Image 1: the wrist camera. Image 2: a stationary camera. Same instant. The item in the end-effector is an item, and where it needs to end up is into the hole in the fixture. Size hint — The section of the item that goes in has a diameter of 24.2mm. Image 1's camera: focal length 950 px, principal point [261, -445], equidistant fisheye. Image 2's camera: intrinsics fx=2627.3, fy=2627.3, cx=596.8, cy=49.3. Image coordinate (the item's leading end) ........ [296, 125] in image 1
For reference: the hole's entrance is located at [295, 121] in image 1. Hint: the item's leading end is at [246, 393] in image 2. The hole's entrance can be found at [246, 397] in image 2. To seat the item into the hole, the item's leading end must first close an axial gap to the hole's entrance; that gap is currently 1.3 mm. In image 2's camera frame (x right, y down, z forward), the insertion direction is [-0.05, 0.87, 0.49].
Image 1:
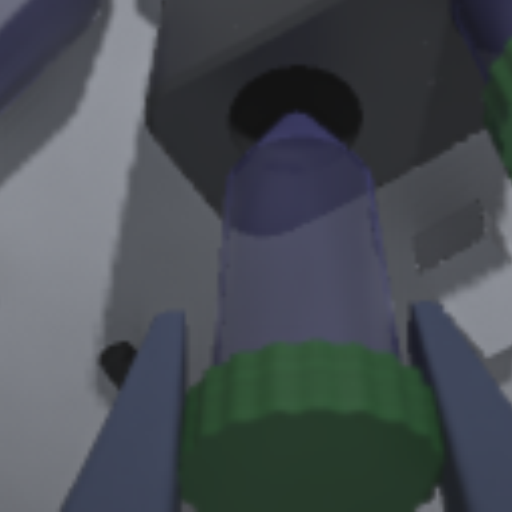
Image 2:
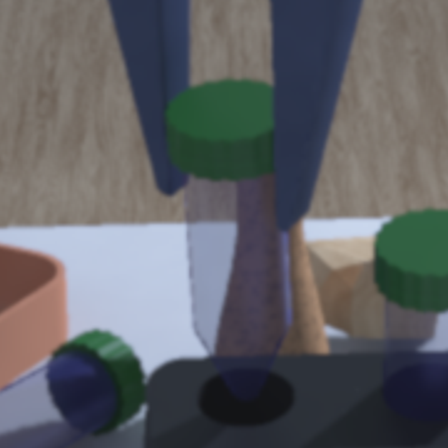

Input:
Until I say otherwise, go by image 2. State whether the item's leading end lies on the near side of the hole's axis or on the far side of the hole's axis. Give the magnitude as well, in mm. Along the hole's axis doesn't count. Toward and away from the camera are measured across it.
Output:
0.2 mm to the near side
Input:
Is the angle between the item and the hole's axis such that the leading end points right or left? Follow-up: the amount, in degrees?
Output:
2° right
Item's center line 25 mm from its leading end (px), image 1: [299, 205]
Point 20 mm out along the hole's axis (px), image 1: [302, 182]
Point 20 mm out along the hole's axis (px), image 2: [245, 332]
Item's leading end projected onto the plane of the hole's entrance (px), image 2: [246, 397]
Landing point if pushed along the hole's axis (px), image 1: [296, 122]
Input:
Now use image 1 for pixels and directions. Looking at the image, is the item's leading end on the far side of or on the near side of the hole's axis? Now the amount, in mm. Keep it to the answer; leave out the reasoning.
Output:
0.2 mm to the far side
